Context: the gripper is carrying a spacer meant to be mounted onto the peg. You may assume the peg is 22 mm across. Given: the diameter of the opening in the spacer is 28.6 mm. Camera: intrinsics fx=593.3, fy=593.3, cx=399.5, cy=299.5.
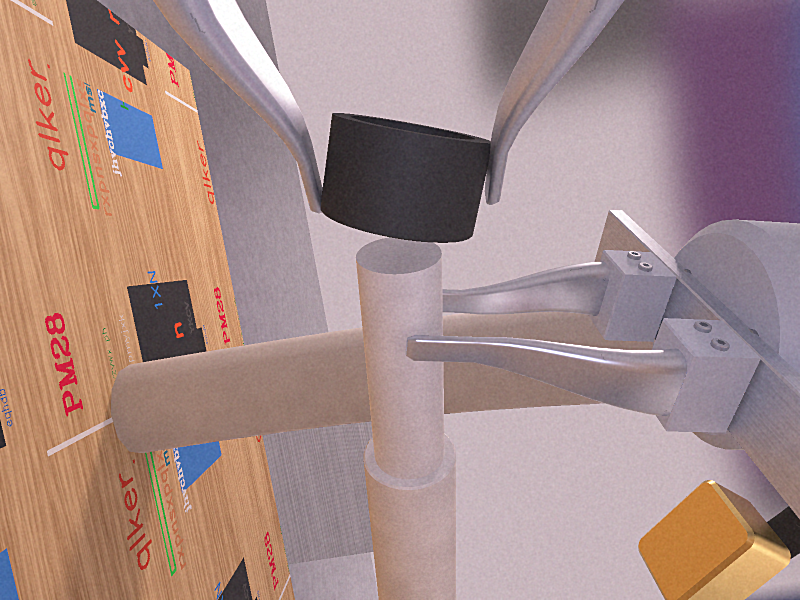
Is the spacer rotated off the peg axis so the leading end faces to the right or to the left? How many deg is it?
Left, 12.7°

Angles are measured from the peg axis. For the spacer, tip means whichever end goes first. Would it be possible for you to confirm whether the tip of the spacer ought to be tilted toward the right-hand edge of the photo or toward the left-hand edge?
It ought to be tilted toward the right-hand edge.

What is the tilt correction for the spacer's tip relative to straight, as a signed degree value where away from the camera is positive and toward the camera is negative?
+10.4°

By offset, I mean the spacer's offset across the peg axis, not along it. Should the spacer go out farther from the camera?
Yes

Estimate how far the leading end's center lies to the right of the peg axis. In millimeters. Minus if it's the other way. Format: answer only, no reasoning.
0

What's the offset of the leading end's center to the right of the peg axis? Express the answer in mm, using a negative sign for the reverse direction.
0
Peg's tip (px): [398, 254]
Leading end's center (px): [397, 220]
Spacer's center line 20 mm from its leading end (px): [411, 134]
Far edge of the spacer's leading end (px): [393, 205]
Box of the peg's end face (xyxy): [356, 236, 441, 274]
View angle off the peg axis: 64.2°
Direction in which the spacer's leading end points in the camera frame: [-0.17, 0.93, 0.33]
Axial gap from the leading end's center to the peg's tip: 11 mm
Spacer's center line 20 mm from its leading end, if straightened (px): [392, 136]
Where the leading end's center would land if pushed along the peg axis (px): [399, 263]
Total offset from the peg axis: 5 mm
